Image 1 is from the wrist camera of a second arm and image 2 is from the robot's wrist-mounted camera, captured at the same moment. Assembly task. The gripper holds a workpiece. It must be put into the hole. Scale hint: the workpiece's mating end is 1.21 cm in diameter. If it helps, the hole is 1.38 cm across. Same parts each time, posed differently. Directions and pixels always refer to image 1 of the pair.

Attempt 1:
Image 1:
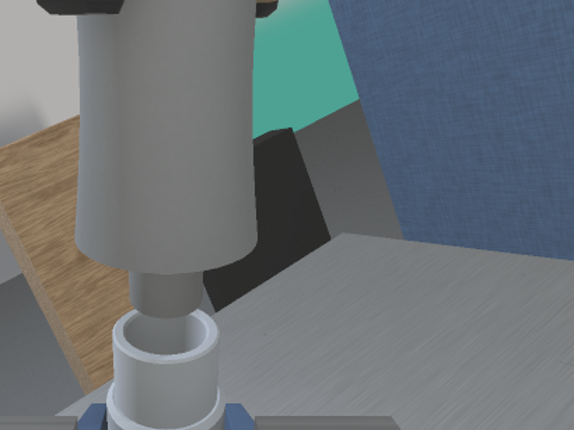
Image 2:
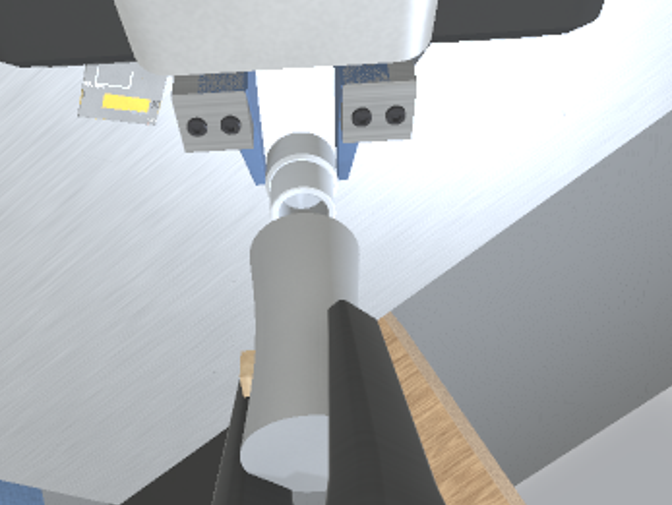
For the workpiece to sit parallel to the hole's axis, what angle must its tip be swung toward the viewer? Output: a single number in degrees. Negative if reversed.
0
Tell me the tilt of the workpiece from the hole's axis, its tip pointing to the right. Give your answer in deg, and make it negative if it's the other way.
0

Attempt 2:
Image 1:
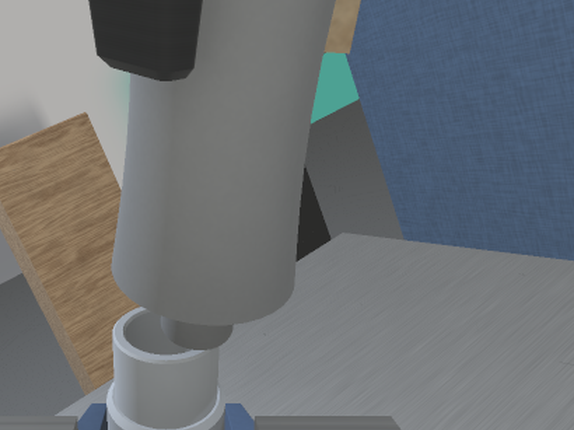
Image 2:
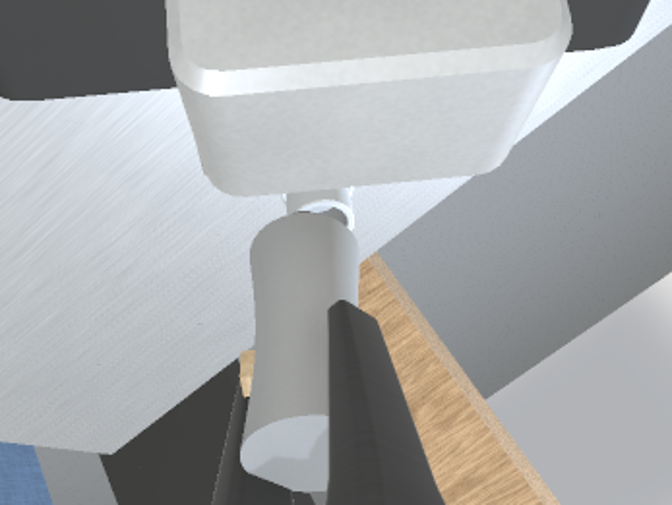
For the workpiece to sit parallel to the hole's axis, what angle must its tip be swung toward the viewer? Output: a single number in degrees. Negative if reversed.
7
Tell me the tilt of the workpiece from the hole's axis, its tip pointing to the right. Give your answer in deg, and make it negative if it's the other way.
-3

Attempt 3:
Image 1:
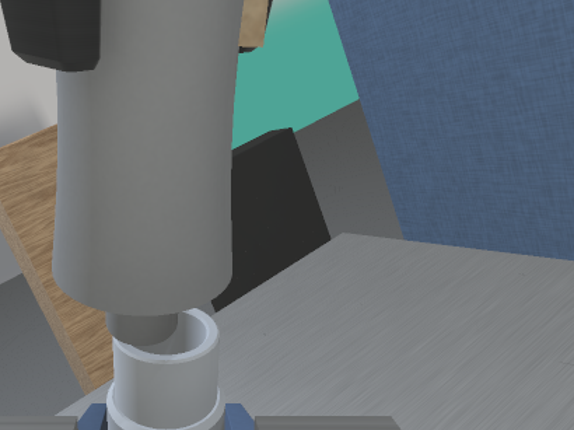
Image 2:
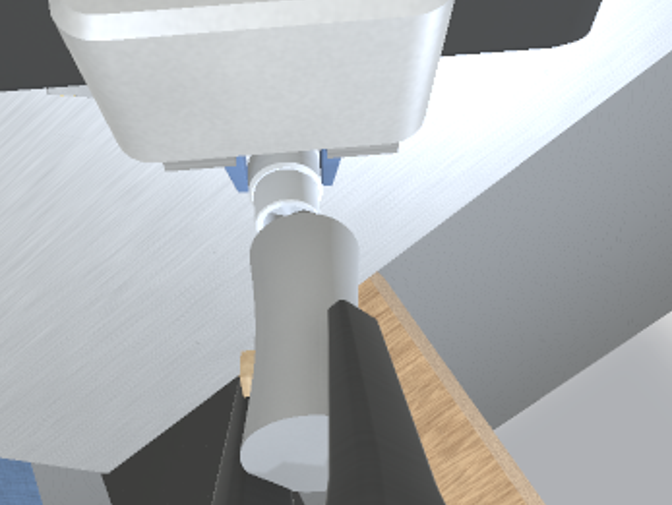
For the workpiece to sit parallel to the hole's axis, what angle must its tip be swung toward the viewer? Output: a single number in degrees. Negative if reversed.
5
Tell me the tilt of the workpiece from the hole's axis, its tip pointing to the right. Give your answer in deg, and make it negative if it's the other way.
-2

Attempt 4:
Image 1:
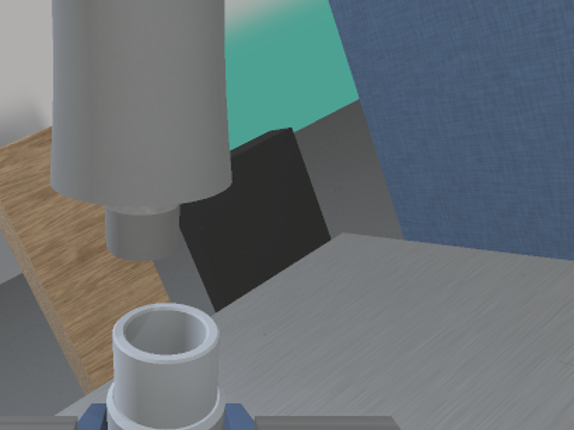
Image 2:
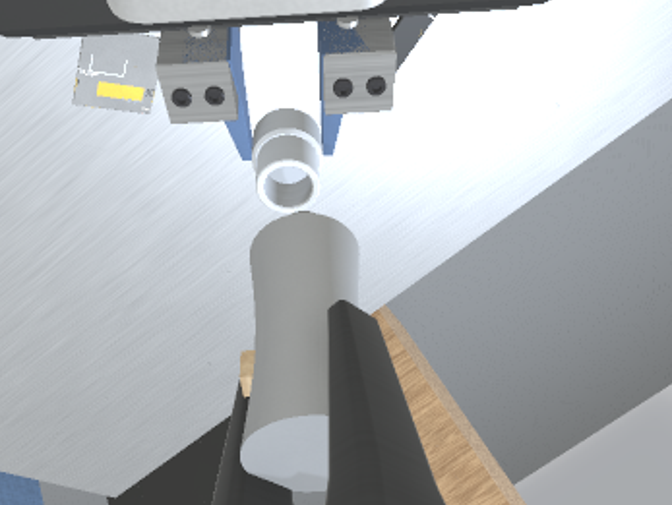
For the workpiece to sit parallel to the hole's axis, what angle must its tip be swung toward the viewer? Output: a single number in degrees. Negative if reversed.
0
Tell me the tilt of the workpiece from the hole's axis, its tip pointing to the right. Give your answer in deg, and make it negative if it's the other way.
0

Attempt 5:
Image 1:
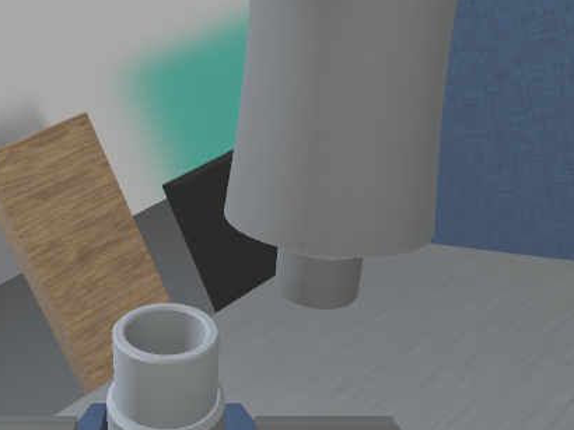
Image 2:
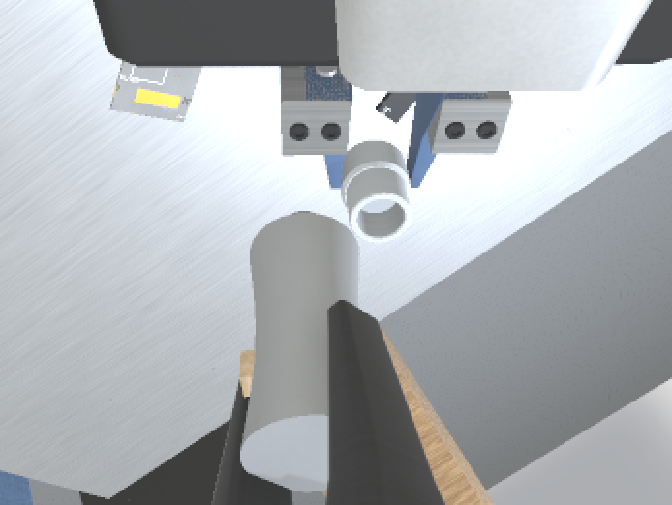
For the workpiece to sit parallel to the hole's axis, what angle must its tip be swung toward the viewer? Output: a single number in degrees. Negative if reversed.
0
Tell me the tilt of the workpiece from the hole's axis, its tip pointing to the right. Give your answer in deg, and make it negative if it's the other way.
0
